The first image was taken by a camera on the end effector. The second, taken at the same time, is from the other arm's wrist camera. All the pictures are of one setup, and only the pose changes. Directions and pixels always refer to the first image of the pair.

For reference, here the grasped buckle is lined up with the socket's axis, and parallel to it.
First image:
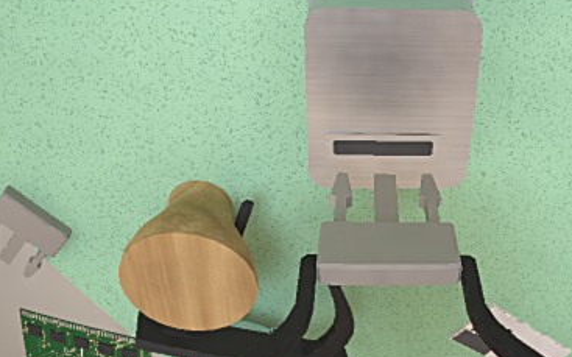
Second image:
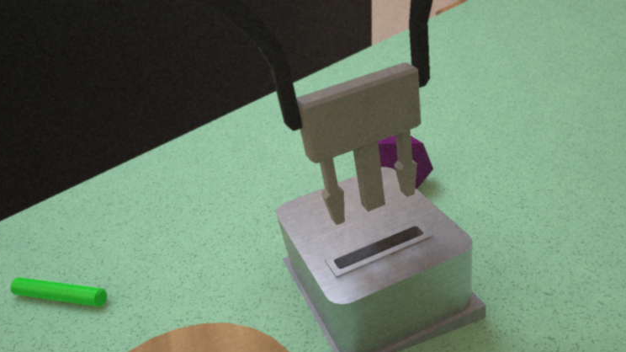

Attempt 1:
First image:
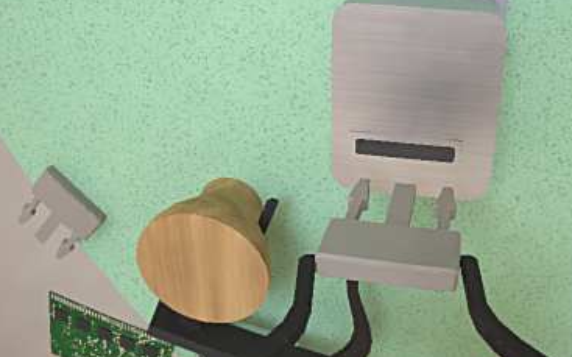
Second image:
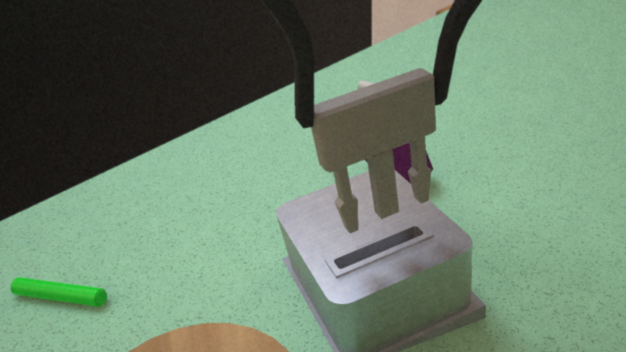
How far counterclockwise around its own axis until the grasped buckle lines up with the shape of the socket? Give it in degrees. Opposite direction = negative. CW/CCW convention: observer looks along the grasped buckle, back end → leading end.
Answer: 0
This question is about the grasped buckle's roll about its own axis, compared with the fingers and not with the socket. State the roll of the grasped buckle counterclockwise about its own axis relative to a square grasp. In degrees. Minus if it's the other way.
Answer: 0
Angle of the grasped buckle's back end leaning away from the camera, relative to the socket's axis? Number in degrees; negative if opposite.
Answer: 1
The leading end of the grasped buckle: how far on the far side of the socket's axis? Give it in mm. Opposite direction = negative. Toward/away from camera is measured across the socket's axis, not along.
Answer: 4.6

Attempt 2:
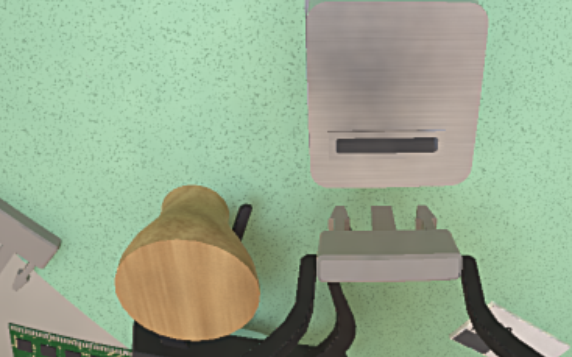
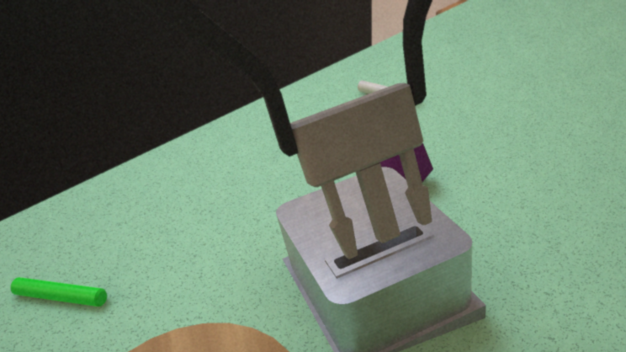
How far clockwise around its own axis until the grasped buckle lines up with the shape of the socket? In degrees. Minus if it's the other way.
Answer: 0
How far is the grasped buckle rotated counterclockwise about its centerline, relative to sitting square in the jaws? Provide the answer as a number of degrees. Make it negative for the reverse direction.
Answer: 1
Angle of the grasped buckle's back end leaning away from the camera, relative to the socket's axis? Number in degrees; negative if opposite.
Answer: -19
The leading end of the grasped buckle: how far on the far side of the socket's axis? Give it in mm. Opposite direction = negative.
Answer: 14.9

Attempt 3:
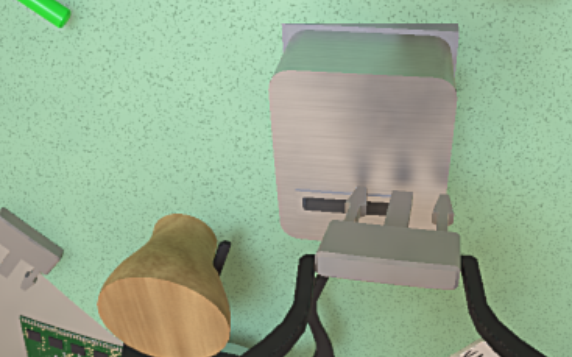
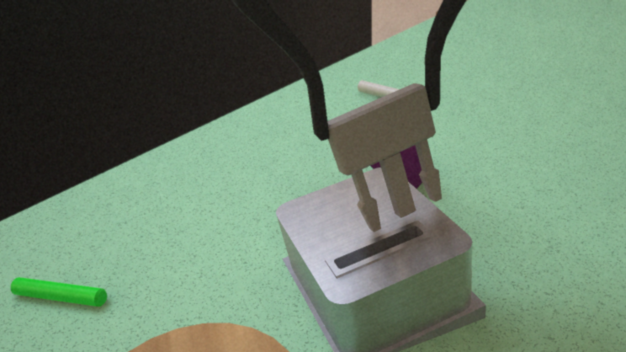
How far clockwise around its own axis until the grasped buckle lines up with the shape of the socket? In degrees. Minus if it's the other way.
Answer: 0
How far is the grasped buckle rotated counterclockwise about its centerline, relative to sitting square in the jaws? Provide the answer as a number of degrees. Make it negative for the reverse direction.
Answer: -1
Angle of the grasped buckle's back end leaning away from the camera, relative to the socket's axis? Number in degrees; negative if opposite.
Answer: -12
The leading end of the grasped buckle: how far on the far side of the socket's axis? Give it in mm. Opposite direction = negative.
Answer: -8.9

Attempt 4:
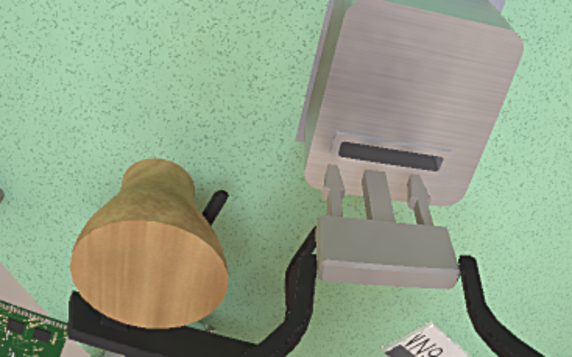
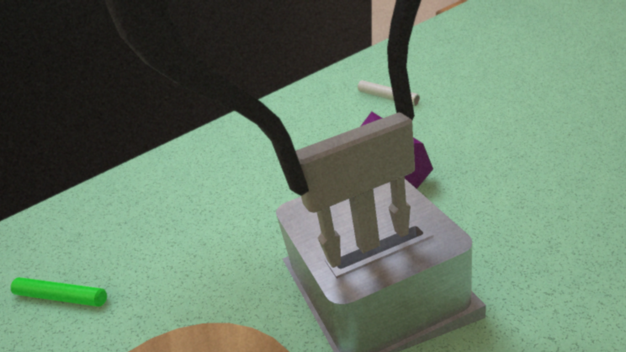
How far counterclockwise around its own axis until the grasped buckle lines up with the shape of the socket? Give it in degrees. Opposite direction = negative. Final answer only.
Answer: -2
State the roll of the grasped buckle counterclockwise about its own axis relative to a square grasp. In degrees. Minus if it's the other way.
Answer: -12
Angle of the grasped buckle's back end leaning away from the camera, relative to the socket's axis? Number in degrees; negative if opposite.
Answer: 1
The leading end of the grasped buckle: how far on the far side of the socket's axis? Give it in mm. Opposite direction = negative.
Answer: 1.4
